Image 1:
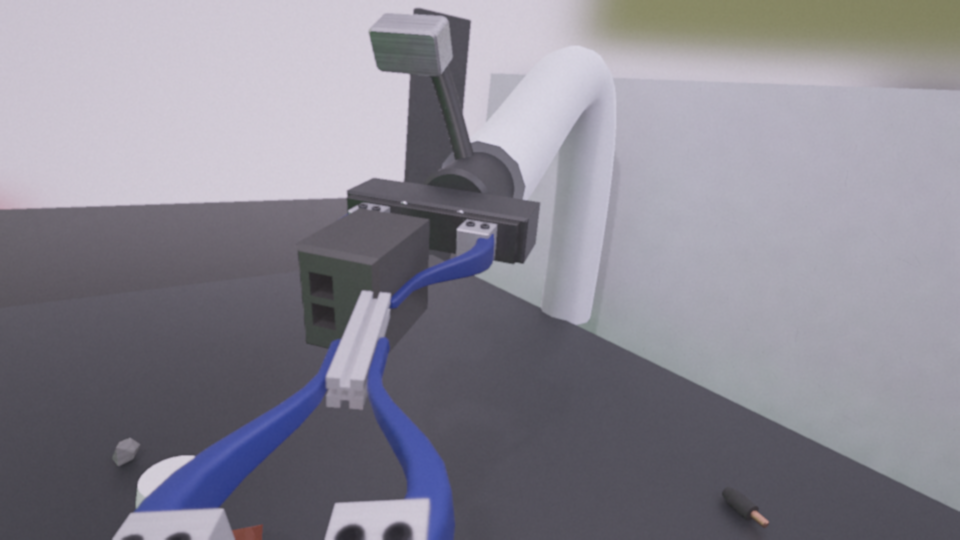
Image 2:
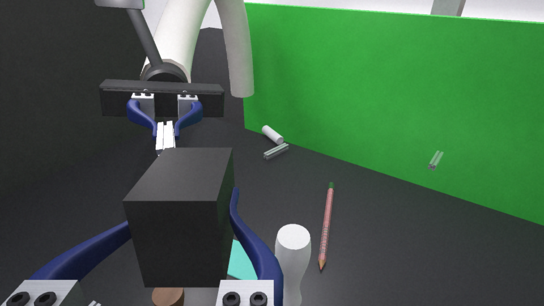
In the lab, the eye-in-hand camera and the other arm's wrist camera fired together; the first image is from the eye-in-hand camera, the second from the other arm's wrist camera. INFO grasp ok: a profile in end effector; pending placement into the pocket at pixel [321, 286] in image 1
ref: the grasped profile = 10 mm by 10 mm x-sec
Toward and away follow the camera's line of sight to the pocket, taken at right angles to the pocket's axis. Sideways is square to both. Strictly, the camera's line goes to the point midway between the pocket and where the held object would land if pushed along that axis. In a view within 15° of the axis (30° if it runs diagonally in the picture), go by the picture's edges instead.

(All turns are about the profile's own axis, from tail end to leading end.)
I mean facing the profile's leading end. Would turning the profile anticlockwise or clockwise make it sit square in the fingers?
clockwise

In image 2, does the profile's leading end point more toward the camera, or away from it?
toward

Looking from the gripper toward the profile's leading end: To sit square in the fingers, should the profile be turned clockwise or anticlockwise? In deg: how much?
anticlockwise, 9°

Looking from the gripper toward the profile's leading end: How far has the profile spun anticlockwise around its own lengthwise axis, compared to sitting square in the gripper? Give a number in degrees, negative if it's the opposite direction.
-9

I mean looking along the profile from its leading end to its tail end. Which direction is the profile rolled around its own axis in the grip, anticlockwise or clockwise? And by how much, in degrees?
anticlockwise, 9°
